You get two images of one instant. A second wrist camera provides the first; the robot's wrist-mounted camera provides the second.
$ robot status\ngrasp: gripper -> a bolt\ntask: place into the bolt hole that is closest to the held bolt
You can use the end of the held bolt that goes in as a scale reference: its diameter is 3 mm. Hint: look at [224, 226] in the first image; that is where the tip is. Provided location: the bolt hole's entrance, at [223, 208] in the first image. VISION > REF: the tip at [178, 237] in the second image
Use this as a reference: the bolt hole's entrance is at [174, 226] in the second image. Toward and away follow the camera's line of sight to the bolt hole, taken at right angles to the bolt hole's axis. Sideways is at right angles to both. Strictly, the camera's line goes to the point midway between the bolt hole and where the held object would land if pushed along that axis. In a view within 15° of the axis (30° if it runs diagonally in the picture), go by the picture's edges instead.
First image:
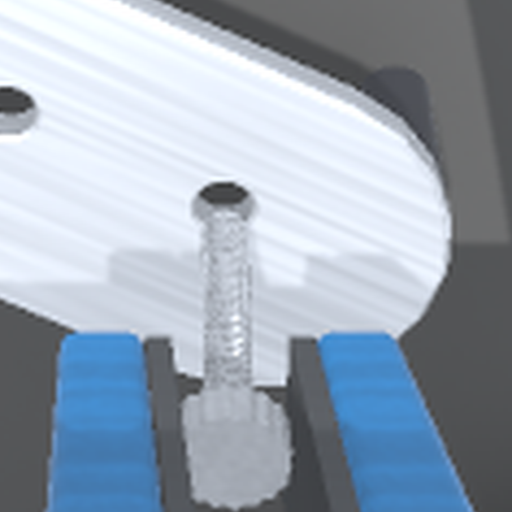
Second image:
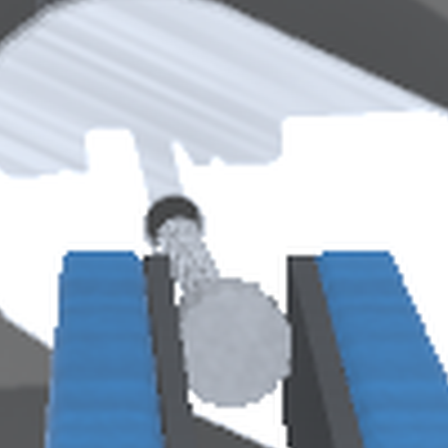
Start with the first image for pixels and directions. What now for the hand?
It's lined up and straight, so push it straight in.
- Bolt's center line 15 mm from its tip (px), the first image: [228, 390]
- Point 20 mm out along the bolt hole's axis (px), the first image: [229, 430]
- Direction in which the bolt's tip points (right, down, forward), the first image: [0.07, -0.46, 0.89]
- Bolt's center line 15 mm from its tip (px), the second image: [216, 315]
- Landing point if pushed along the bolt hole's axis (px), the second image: [174, 228]
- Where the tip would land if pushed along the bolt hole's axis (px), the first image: [223, 206]
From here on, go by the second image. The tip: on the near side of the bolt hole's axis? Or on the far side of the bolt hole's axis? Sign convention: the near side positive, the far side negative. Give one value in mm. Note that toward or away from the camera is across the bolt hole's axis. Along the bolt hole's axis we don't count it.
-0.2
